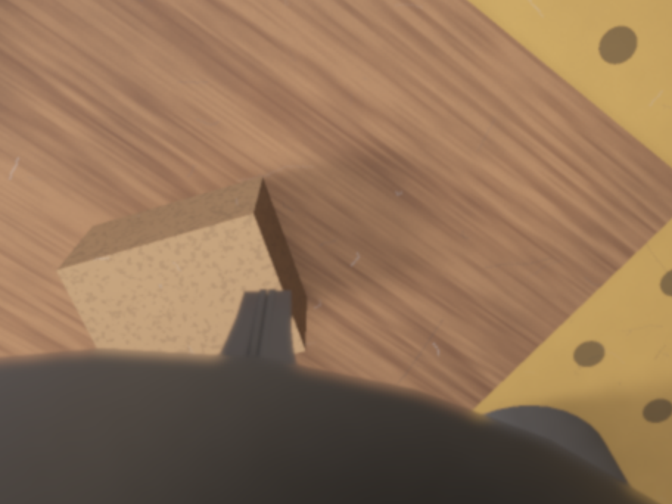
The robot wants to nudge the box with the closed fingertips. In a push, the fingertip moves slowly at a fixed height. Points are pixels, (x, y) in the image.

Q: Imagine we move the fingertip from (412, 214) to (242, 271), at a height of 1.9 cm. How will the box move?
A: It slides along with almost no turn.

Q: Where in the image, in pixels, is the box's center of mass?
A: (193, 285)
